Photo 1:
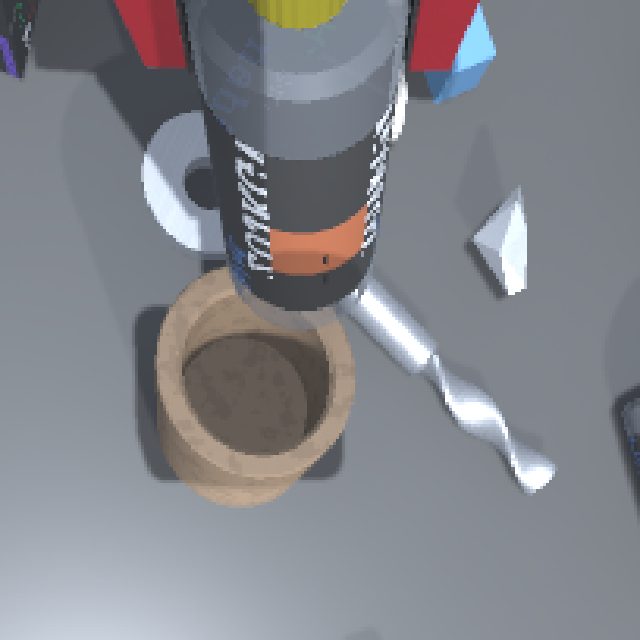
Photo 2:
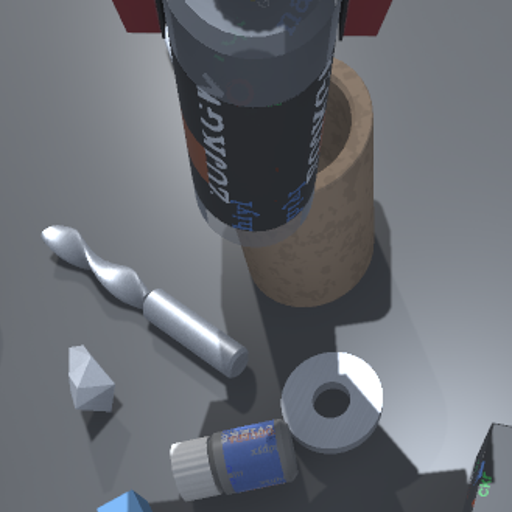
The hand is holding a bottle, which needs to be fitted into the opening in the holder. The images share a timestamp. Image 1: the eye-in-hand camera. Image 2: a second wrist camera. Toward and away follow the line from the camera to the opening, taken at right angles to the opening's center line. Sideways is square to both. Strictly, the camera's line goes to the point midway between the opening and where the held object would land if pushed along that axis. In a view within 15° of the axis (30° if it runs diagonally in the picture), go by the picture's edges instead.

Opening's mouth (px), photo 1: (258,372)
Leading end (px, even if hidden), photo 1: (300,262)
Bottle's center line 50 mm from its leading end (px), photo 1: (298,62)
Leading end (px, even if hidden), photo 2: (254,191)
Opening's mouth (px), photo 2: (289,123)
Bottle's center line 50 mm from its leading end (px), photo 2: (252,27)
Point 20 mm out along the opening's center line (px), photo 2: (278,53)
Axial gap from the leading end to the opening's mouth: 3 mm
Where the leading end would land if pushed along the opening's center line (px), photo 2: (256,201)
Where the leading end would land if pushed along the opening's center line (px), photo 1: (297,269)

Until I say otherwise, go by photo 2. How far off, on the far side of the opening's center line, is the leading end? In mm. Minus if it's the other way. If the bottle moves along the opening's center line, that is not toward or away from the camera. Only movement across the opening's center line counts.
-20

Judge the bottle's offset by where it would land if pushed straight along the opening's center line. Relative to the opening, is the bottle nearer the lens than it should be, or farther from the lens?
Nearer

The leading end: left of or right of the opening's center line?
Left

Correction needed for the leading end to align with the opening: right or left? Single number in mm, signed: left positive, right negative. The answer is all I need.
-13

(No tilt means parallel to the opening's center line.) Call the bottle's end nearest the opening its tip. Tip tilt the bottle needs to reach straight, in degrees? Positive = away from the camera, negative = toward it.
-11°

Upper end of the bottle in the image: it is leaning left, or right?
right

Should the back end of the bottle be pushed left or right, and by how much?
Left, 9°

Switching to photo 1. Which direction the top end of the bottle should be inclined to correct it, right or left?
It should be inclined to the right.

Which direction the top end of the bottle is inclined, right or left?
It is inclined to the left.

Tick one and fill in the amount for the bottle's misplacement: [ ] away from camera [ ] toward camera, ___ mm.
Away from camera, 24 mm
